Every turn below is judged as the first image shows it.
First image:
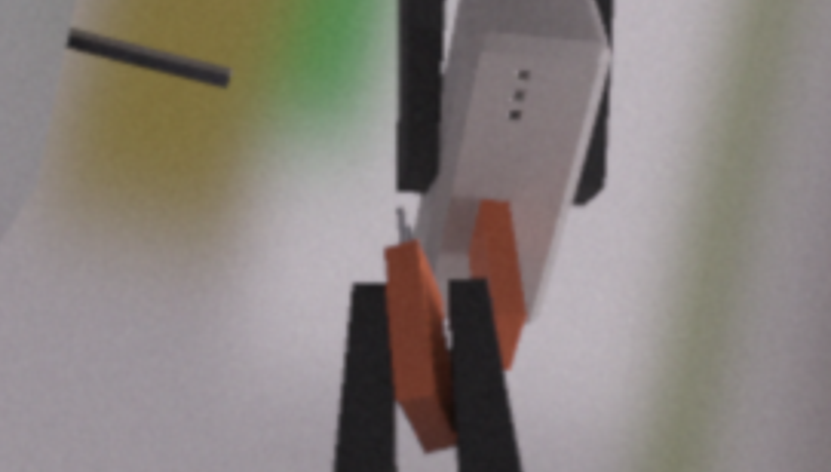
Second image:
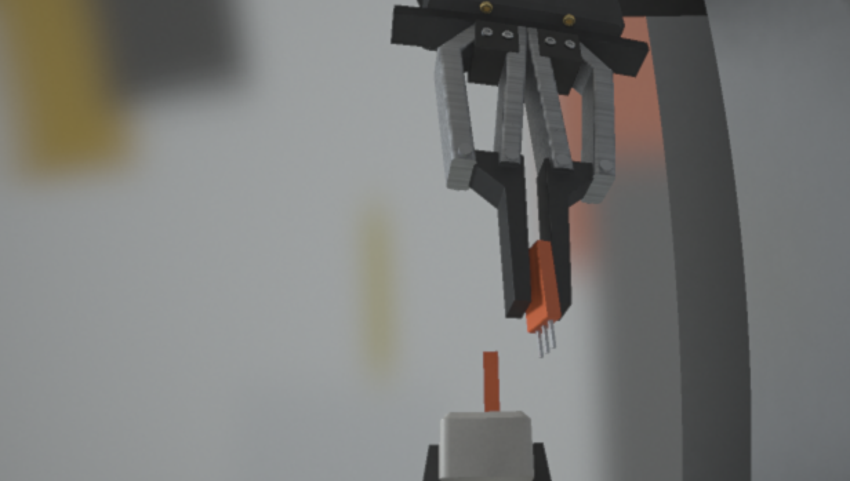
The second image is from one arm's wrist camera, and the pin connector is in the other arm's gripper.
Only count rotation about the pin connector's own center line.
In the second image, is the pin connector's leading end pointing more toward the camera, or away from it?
toward

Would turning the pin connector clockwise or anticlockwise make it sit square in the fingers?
clockwise
